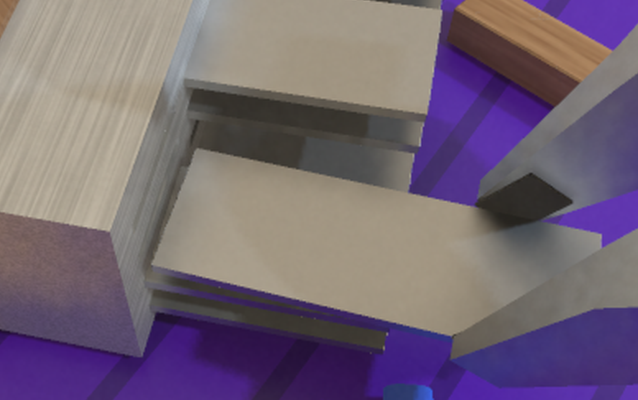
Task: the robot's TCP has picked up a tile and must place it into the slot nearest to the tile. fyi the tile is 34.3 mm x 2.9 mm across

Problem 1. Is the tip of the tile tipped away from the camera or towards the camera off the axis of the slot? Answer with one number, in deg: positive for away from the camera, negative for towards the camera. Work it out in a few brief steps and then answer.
If it were straight, the tile would be seen about 78° from end-on
It's seen about 77° from end-on
Its tail end leans 78 - 77 = 1° towards the camera, so its tip points away from the camera
So: +1
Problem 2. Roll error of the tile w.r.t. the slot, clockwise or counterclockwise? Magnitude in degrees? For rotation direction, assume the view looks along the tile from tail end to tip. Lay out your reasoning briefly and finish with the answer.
Across its tip, its midline runs from [151, 268] to [196, 151]
Matched to the slot, that would run from [151, 268] to [196, 151]
So it's rolled about 0°
So: 0 degrees
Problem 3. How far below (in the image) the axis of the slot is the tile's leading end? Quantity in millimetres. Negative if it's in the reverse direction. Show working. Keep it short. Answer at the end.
Tip at [174, 207], slot at [159, 196]
Gap along the axis ≈ 3.7 mm
Pushed straight in, it lands at [159, 204]
Its miss has a component of 7.9 px down in the image
Scale that way ≈ 4.27 px/mm
Offset = 7.9 / 4.27 = 1.9 mm
So: +1.9
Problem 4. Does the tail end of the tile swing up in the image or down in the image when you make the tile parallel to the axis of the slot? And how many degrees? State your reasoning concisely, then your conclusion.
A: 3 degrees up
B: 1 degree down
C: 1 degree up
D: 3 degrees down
Tip at [174, 207]
50 mm back along its center line: [386, 255]
If it were straight, that would be at [388, 244]
The difference has a component of 10.9 px down in the image
At about 4.44 px/mm, that's 10.9 / 4.44 = 2.5 mm
Its tail end leans asin(2.5 / 50) = 3° that way, so its tip points up in the image
So: A
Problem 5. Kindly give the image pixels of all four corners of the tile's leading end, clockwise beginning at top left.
[196, 147], [196, 155], [151, 271], [150, 264]
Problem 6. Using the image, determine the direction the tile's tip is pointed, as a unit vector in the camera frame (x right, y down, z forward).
[-0.96, -0.22, 0.17]
